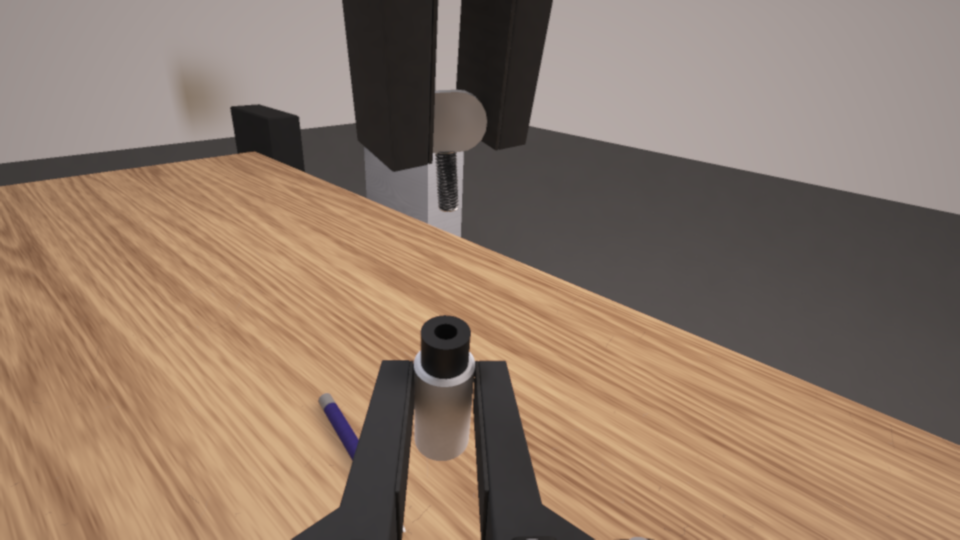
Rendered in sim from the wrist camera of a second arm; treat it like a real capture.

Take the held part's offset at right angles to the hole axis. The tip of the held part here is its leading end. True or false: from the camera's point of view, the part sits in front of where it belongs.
False
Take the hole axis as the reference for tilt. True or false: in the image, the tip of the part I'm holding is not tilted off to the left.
True
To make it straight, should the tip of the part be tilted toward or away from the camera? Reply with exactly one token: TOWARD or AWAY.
AWAY
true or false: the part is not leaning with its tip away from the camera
true
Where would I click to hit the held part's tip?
[448, 208]
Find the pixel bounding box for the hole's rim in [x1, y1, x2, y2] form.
[434, 323, 457, 339]
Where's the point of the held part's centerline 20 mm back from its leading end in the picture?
[443, 97]
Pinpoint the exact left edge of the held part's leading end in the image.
[437, 208]
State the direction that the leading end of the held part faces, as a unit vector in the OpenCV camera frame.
[0.01, 0.86, 0.51]
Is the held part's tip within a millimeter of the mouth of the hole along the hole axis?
no
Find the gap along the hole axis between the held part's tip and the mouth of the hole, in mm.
28 mm
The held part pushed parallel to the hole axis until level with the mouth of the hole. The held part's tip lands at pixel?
[444, 320]
